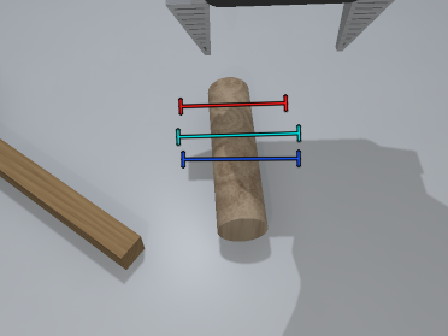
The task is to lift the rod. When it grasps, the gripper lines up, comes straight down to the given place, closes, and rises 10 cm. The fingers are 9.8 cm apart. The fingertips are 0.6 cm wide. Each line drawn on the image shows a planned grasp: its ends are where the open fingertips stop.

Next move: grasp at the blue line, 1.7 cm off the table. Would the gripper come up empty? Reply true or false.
false
